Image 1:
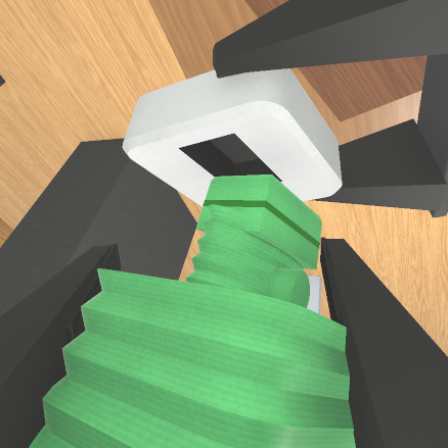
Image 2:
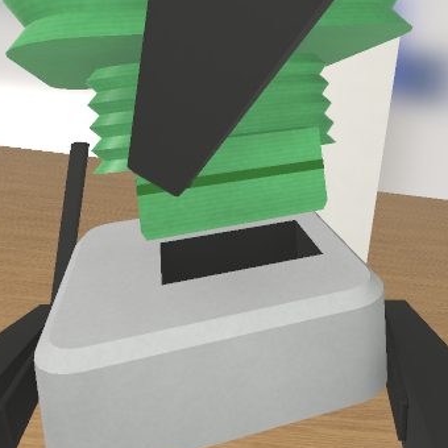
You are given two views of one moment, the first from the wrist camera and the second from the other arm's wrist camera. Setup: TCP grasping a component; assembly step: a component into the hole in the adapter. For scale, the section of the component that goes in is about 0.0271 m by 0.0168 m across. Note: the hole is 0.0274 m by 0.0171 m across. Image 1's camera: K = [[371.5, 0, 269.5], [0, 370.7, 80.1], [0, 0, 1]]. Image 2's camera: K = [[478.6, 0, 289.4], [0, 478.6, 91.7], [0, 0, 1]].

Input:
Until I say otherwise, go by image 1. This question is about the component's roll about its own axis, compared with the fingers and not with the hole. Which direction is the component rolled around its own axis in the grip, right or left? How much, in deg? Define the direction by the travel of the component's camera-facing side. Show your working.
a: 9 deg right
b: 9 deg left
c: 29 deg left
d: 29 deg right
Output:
Across its leading end, its midline runs from (244, 197) to (298, 197)
Square in the fingers, that would run from (239, 191) to (301, 204)
So it's rolled about 29° left
So: c
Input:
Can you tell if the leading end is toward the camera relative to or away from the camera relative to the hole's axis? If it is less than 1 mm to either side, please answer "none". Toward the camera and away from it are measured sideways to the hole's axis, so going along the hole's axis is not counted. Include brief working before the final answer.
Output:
Image 1: leading end at (270, 197), hole at (233, 165)
Image 2: leading end at (230, 216), hole at (237, 248)
Let g be the gap along the axis, d the offset away from image 1's camera, and s the offset to the right in image 1
s ≈ 10.3 mm
In image 1 it looks 7.0 mm out along the axis: 0.88 g + 0.48 d - 0.03 s = 7.0
In image 2 it looks -0.8 mm across the axis (right is positive): -0.92 d - 0.39 s = -0.8
Solving: g = 10.2 mm, d = -3.5 mm
So: toward
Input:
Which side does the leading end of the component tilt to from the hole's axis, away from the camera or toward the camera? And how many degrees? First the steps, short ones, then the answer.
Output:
If it were straight, the component would be seen about 66° from end-on
It's seen about 71° from end-on
Its rear end leans 71 - 66 = 5° away from the camera, so its leading end points toward the camera
So: toward, 5 deg
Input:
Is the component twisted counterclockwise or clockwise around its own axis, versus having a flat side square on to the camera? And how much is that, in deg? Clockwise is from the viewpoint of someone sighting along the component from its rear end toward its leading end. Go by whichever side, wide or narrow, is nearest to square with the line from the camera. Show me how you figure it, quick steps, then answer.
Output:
Across its leading end, its midline runs from (244, 197) to (298, 197)
Square to the camera, that would run from (239, 190) to (301, 205)
So it's rolled about 34° counterclockwise
So: counterclockwise, 34 deg
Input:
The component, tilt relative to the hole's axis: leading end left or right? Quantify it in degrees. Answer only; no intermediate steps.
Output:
right, 10 deg
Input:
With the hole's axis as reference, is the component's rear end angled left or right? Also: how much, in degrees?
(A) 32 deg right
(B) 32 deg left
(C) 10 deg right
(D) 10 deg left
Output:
D
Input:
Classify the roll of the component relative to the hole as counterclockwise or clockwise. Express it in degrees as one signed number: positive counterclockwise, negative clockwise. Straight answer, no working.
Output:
3
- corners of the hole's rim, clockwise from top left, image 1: (178, 148), (234, 133), (282, 181), (232, 191)
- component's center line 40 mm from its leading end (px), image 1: (226, 403)
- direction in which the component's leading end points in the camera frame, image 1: [0.20, -0.78, 0.59]
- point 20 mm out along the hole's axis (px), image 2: (229, 141)
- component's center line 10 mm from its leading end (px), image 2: (223, 153)
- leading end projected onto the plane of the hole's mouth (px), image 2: (234, 277)
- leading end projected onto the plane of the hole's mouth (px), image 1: (271, 161)
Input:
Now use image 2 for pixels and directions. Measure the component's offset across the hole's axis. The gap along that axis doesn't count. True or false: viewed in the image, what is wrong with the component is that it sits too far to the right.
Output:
False
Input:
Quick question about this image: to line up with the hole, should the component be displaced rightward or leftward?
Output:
It should be displaced rightward.
